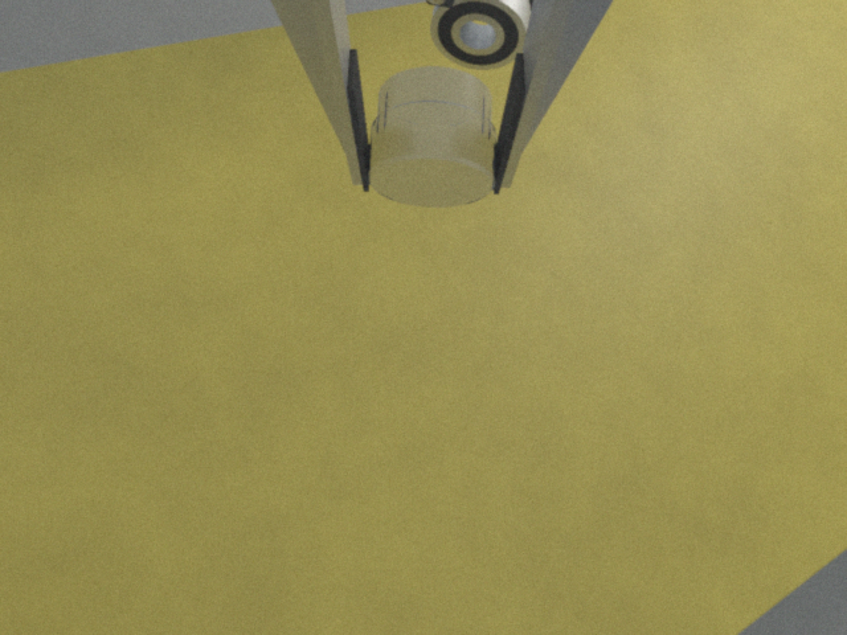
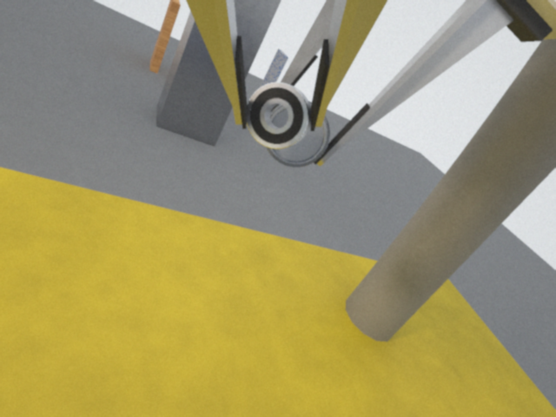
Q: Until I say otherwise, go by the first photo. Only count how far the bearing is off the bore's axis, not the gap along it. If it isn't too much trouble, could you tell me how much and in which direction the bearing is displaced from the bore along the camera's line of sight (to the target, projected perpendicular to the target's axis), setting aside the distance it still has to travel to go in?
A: 2.2 mm toward the camera

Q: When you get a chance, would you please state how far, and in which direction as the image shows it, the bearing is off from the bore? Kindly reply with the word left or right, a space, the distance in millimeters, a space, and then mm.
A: right 10.6 mm

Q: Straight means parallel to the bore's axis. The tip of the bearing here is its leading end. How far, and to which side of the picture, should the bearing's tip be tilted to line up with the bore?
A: 8° to the right

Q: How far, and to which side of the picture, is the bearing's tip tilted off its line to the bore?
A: 8° to the left

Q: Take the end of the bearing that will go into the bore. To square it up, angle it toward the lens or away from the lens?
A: Away from the lens

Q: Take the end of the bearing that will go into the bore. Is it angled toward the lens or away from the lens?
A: Toward the lens
